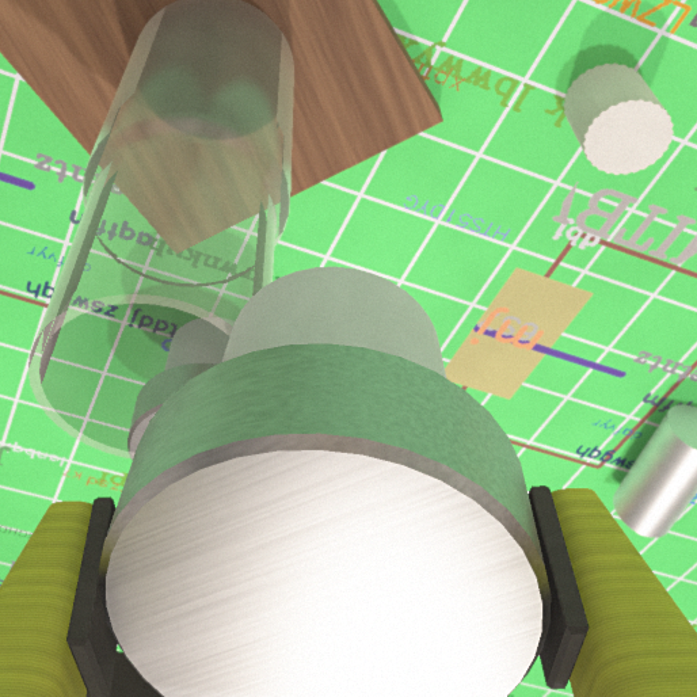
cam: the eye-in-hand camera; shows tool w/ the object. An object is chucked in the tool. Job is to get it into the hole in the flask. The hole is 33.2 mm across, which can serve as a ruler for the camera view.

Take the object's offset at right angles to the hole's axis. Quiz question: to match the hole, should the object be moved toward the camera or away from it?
Away from it

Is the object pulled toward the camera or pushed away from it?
pulled

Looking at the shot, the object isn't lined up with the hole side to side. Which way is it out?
Right

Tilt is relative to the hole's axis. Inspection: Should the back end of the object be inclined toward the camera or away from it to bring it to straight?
The back end should be inclined 8° away from the camera.

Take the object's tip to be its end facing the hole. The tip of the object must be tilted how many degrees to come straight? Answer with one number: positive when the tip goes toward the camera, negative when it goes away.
+8°

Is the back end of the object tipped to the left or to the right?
left

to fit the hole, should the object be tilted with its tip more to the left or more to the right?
left
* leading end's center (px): (333, 357)
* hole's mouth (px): (148, 384)
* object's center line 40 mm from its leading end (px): (320, 597)
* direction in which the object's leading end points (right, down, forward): [0.08, -0.42, 0.91]
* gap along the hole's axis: 3 mm
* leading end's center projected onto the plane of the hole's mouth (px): (333, 344)
